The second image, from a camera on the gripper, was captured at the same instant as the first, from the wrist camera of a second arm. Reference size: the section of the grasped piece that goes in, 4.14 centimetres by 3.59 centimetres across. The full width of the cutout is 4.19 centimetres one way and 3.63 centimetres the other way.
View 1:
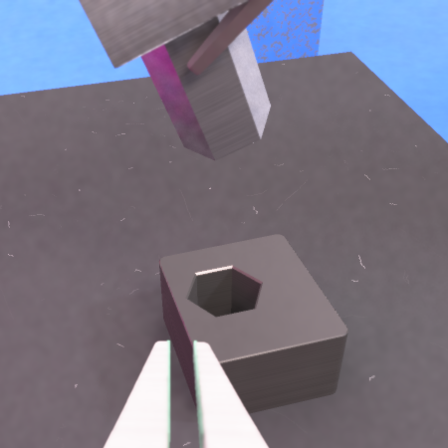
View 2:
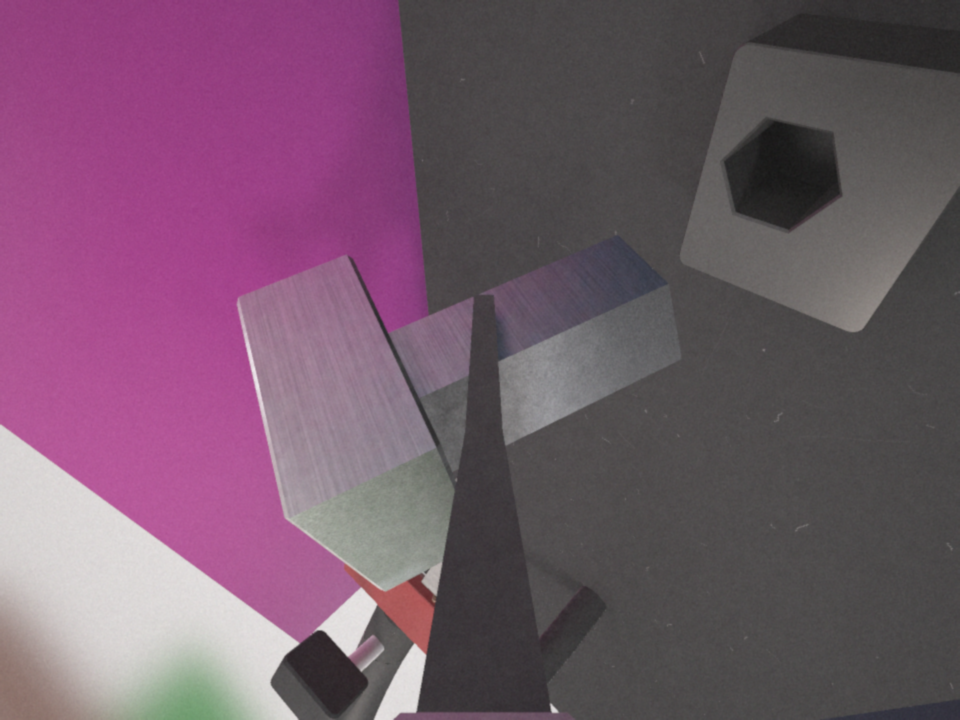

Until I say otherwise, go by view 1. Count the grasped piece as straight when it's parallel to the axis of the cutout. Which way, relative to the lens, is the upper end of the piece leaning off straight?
Toward the lens

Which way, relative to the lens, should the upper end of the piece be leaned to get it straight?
Away from the lens

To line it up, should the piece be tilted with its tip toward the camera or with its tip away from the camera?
Tilt it 13° with its tip toward the camera.

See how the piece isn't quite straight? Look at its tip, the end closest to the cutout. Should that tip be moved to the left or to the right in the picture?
Left

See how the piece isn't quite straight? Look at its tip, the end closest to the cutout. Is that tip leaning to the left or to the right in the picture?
Right

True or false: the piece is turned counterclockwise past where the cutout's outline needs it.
False
